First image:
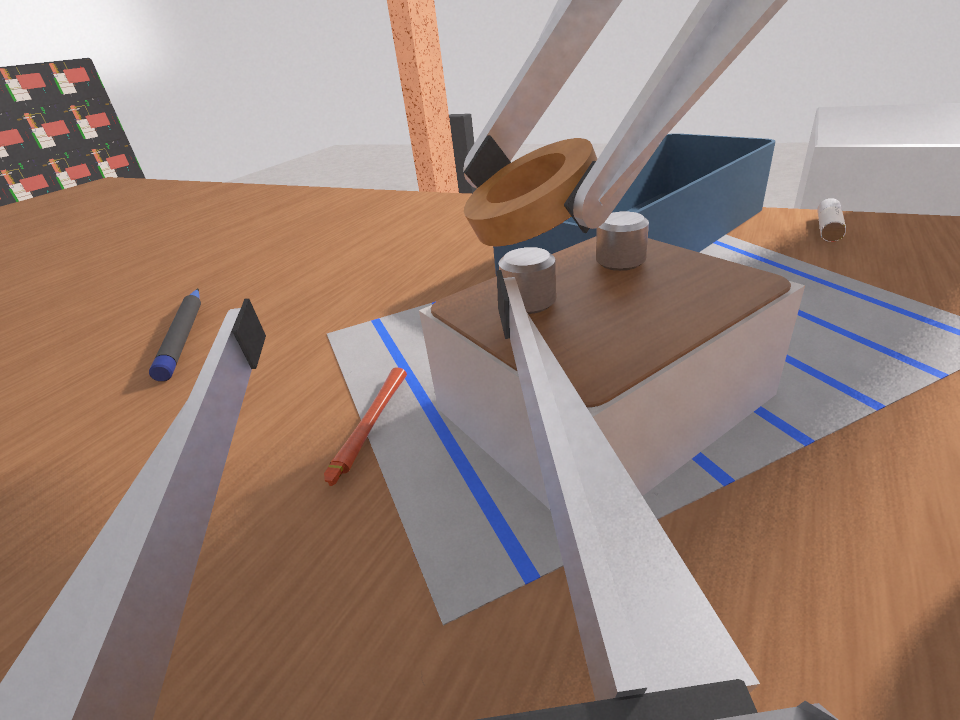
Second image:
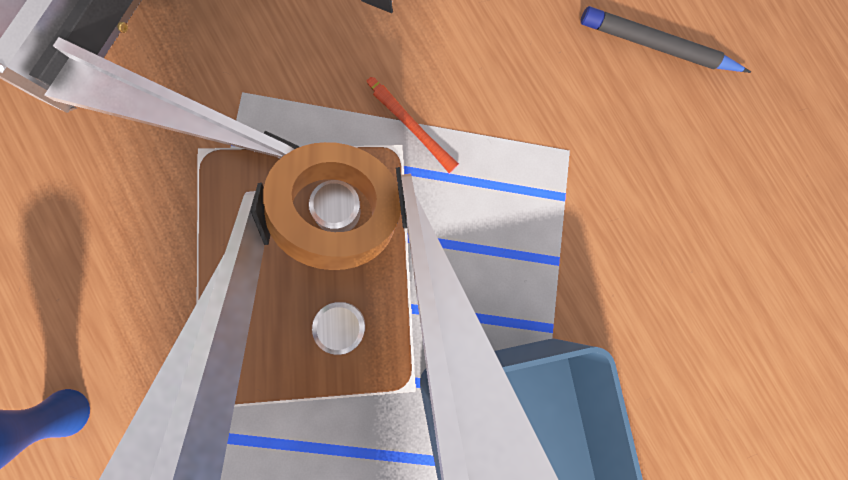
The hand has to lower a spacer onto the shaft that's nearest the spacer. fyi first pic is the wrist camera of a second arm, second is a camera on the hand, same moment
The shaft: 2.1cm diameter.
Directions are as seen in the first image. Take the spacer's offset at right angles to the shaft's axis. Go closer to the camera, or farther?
Closer.

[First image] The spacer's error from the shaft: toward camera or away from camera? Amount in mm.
Away from camera, 5.0 mm.

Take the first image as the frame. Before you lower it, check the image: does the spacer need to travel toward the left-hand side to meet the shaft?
Yes

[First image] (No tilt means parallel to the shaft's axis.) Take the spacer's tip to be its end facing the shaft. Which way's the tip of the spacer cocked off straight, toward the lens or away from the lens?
Away

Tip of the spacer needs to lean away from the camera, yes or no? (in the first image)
No

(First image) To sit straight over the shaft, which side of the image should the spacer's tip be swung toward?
Left
